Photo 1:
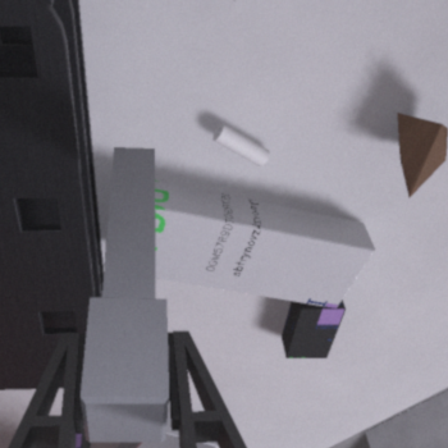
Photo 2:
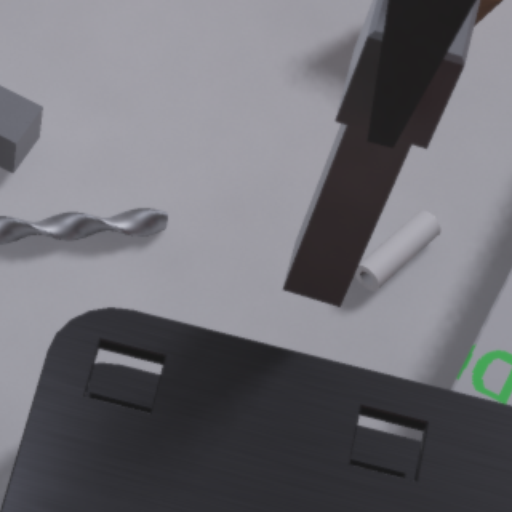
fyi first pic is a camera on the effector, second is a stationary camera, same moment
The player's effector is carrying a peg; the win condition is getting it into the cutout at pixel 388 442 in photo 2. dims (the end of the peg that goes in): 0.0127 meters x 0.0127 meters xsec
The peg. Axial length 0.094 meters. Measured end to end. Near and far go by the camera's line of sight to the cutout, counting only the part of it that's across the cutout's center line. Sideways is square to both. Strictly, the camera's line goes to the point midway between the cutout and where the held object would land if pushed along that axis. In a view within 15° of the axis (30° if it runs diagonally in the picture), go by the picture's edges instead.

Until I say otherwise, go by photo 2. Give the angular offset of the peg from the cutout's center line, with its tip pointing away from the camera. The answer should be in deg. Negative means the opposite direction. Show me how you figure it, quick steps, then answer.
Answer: Tip at (317, 274)
30 mm back along its center line: (348, 199)
If it were straight, that would be at (342, 195)
The difference has a component of 1.4 px toward the camera
At about 4.06 px/mm, that's 1.4 / 4.06 = 0.3 mm
Its back end leans asin(0.3 / 30) = 1° that way, so its tip points away from the camera
Final answer: 1

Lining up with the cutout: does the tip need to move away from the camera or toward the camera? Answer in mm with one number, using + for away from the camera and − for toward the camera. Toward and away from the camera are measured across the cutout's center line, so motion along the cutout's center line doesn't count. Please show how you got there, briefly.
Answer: Photo 2: tip at (317, 274), cutout at (388, 442)
Photo 1: tip at (134, 165), cutout at (38, 215)
Let g be the gap along the axis, d the offset away from photo 2's camera, and s the offset to the right in photo 2
s ≈ -25.8 mm
In photo 2 it looks 27.0 mm out along the axis: 0.5 g + 0.86 d + 0.05 s = 27.0
In photo 1 it looks -22.5 mm out along the axis: 0.62 g - 0.14 d + 0.77 s = -22.5
Solving: g = 2.8 mm, d = 31.3 mm
Final answer: -31.3

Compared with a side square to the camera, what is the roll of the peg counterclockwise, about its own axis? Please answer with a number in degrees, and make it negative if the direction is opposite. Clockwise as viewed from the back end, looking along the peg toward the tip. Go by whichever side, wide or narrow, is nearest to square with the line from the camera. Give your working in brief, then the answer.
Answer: Across its tip, its midline runs from (288, 265) to (346, 282)
Square to the camera, that would run from (289, 262) to (345, 285)
So it's rolled about 6° counterclockwise
Final answer: 6

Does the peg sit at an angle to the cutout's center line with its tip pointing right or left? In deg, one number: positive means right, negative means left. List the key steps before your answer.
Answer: Tip at (317, 274)
30 mm back along its center line: (348, 199)
If it were straight, that would be at (342, 195)
The difference has a component of 6.6 px right
At about 5.0 px/mm, that's 6.6 / 5.0 = 1.3 mm
Its back end leans asin(1.3 / 30) = 2° that way, so its tip points left
Final answer: -2

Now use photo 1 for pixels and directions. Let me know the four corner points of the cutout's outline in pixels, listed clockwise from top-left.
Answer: (14, 199), (55, 198), (60, 231), (21, 231)

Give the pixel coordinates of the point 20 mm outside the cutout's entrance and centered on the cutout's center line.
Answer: (30, 253)

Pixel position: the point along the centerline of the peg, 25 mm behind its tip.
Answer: (132, 215)

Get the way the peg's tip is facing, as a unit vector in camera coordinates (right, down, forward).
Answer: [-0.03, -0.75, 0.66]

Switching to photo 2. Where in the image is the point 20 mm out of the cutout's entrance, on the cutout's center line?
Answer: (408, 396)

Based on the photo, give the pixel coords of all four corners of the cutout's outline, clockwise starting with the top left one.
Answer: (361, 405), (427, 422), (416, 480), (349, 463)

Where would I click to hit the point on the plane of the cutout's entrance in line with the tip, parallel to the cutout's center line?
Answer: (315, 281)

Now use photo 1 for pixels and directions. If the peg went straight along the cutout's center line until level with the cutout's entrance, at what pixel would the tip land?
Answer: (134, 160)
